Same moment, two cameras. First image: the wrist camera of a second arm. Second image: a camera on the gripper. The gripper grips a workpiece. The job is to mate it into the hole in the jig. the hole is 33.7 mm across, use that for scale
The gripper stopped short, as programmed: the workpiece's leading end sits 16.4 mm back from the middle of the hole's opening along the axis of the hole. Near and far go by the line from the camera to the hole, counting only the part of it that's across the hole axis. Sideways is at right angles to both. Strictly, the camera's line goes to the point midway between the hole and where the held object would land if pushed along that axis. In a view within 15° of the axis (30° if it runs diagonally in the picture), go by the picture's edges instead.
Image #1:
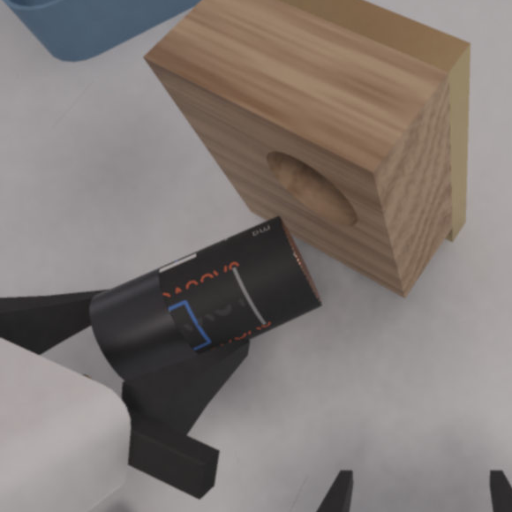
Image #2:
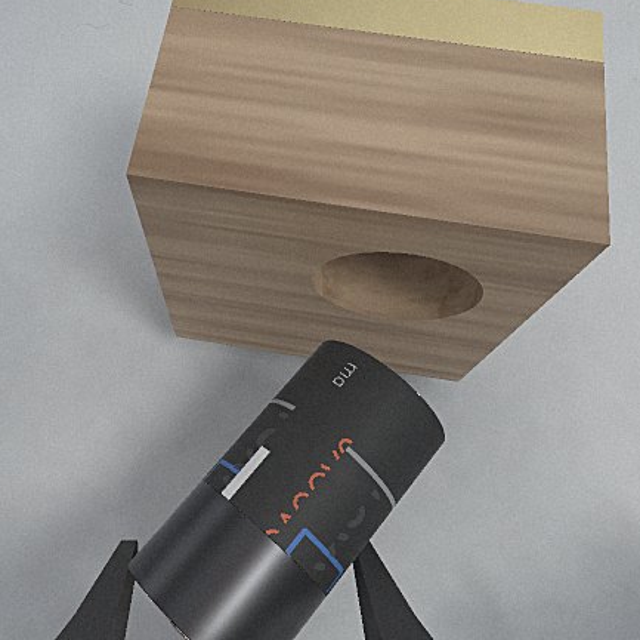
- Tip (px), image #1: (301, 260)
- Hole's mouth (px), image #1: (312, 191)
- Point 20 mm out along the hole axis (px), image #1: (272, 240)
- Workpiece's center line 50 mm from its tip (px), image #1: (155, 326)
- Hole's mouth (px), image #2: (395, 289)
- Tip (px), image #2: (380, 392)
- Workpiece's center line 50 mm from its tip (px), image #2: (226, 580)
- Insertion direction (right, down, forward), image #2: [0.16, -0.91, 0.38]
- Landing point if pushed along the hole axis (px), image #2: (387, 321)
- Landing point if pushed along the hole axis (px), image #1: (330, 223)

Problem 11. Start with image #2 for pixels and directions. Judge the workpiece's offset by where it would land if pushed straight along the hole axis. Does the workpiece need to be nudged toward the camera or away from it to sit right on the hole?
Toward it

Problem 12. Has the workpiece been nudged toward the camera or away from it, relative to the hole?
Away from it

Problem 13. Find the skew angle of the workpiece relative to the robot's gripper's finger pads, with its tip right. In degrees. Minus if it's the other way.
41

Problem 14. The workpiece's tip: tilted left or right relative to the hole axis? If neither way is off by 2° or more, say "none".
Right

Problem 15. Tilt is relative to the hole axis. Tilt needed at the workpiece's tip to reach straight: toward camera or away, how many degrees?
Toward, 6°

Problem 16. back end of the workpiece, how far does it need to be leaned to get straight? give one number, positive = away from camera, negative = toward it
+6°
